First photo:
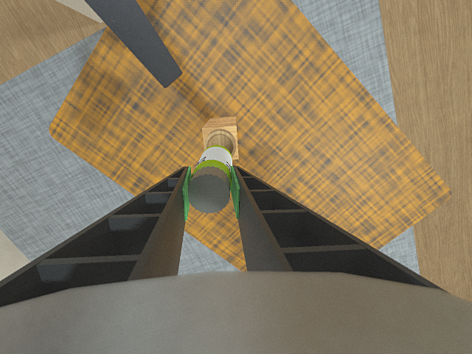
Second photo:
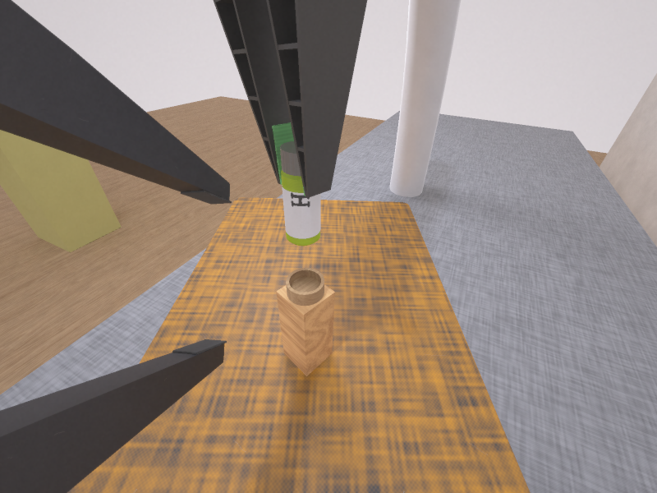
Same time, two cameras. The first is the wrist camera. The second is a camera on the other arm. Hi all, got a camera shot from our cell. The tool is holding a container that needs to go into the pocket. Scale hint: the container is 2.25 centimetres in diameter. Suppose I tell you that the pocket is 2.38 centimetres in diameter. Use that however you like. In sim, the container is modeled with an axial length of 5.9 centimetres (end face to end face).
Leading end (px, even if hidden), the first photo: (217, 159)
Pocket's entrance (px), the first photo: (220, 147)
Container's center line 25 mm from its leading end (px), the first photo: (214, 170)
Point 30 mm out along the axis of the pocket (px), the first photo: (217, 156)
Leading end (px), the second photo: (303, 237)
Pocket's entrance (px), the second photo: (305, 280)
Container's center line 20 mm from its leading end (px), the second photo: (302, 211)
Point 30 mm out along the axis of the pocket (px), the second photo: (304, 248)
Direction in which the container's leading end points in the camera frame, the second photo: [-0.04, 0.79, 0.61]
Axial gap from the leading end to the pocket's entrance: 39.3 mm
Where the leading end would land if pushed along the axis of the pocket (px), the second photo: (305, 280)
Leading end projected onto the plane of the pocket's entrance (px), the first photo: (220, 146)
